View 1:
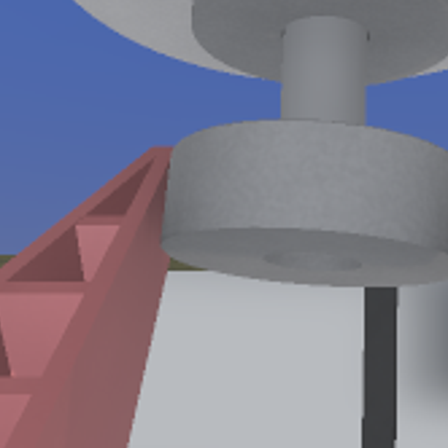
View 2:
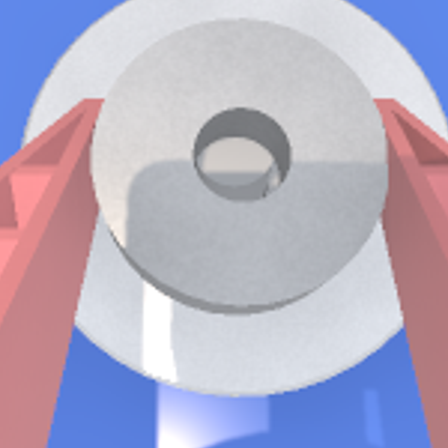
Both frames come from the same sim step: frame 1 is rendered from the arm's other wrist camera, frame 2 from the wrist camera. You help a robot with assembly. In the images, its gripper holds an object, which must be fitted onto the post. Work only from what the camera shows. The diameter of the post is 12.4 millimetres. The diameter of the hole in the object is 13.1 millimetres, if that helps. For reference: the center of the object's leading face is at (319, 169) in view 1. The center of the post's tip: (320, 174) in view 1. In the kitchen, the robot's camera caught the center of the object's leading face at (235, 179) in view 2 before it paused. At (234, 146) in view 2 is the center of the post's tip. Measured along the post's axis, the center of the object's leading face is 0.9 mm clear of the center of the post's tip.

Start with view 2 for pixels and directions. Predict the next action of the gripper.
Tilt the object's rear end 2° left, pivoting on its leading end. Move the object 0.8 mm left and 5.3 mm farther from the camera. Then slide it straight on.
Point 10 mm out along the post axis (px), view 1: (318, 243)
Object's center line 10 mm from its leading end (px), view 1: (313, 241)
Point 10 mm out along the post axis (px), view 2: (236, 124)
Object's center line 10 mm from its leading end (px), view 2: (240, 160)
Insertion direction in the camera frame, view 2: [-0.03, 0.30, 0.95]
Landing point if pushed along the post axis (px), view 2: (235, 180)
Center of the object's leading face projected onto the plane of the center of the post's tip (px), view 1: (319, 163)
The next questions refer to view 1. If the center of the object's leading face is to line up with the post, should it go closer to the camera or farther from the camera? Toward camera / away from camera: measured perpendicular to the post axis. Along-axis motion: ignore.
Farther
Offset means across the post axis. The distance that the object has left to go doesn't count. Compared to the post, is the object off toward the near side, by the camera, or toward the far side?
Toward the near side, 5.3 mm.
